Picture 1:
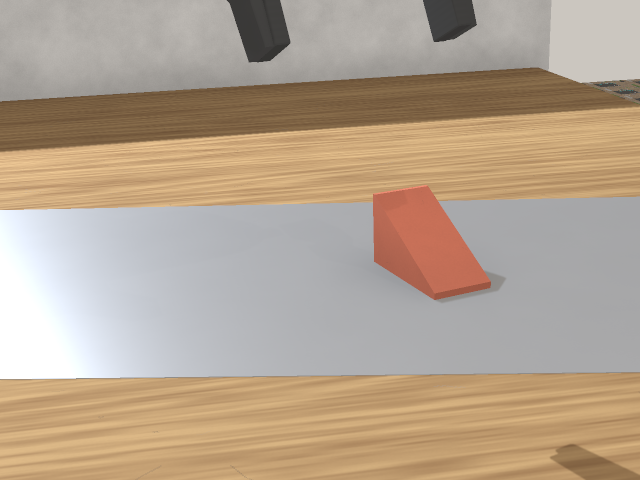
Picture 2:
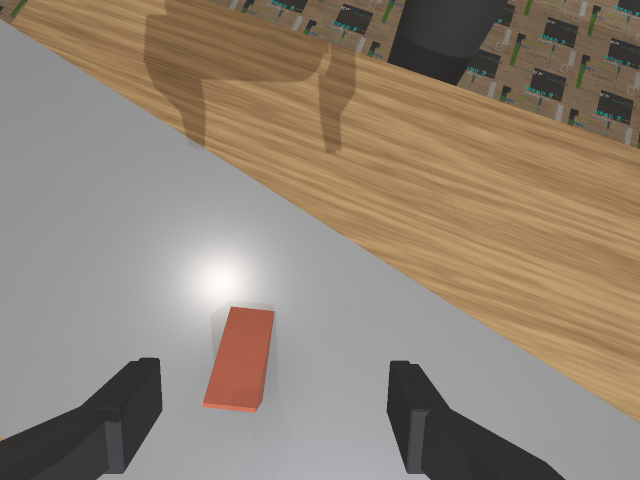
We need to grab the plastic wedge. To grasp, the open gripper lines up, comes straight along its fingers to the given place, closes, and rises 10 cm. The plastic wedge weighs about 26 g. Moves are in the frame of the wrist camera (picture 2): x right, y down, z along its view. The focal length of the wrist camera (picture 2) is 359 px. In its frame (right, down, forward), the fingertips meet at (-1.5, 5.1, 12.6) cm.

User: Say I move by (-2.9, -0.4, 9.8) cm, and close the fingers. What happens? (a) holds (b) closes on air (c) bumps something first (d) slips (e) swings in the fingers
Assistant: a

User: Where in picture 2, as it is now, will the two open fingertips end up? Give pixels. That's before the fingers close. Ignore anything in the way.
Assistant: (184, 314) and (312, 316)

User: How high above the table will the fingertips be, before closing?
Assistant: 1.0 cm

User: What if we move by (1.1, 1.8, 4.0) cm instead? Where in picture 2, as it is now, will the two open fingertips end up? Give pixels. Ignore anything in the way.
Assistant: (224, 389) and (395, 390)

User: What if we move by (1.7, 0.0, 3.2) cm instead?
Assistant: (232, 355) and (411, 357)

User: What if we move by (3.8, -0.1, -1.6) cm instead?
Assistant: (263, 402) and (520, 404)

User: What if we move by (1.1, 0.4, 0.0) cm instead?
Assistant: (193, 396) and (419, 397)

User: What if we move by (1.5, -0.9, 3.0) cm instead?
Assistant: (226, 334) and (407, 337)

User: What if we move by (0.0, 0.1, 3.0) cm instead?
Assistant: (192, 358) and (374, 360)
